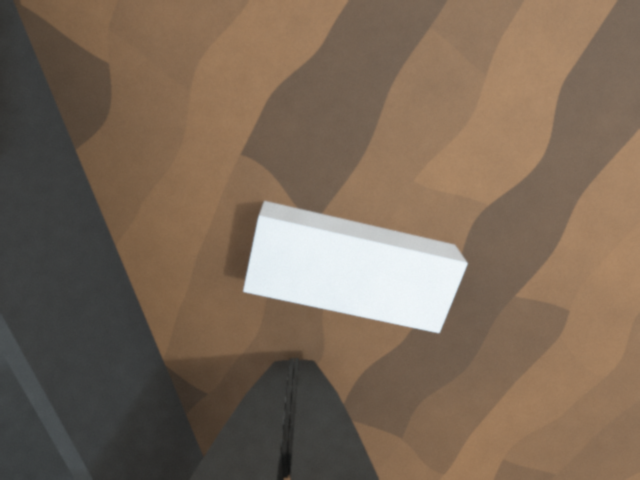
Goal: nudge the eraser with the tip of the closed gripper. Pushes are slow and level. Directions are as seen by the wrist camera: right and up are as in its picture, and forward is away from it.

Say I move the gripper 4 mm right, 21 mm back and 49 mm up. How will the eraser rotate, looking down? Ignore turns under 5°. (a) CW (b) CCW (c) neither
a

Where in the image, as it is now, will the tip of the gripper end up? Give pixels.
(306, 210)

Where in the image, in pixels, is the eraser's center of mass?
(352, 267)

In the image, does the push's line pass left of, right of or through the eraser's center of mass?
Left of it
